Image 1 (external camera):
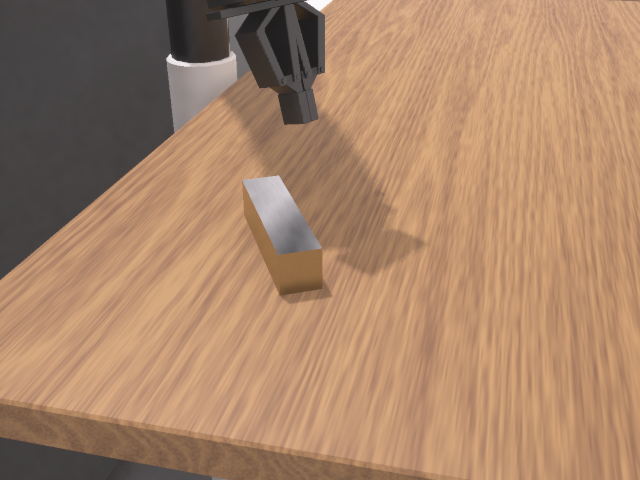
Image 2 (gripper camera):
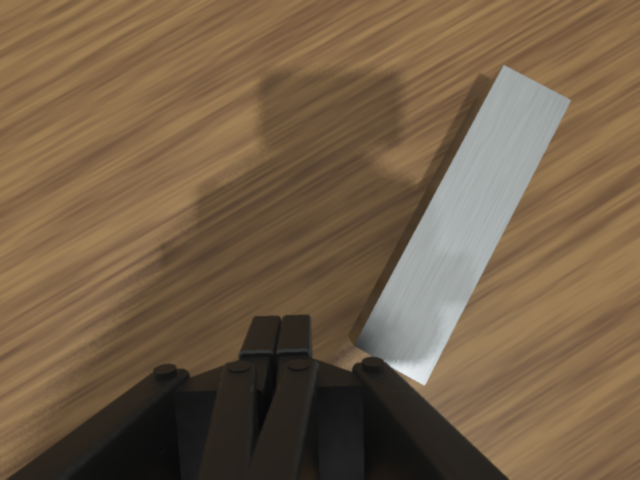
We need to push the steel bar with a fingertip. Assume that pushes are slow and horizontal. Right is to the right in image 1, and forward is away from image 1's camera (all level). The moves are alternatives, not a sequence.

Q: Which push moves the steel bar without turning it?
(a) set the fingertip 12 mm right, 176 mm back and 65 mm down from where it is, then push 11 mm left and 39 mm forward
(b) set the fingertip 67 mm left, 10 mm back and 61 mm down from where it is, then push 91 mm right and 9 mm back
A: (a)
